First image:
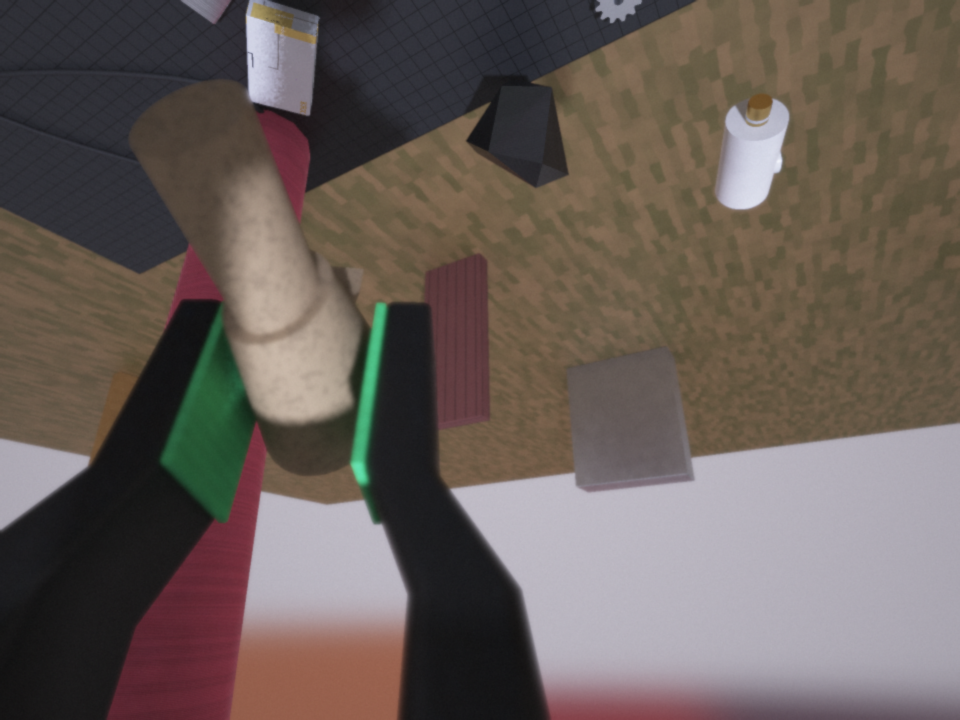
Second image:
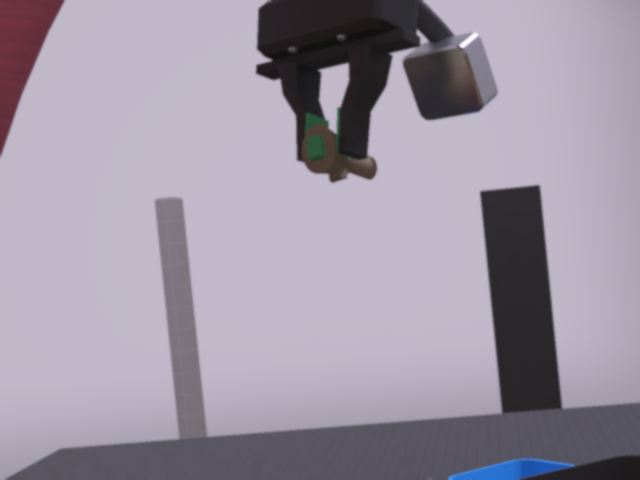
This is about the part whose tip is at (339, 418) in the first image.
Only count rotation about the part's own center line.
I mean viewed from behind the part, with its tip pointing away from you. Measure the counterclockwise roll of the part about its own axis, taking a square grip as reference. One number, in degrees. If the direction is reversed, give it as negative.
-10
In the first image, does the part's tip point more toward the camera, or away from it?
away
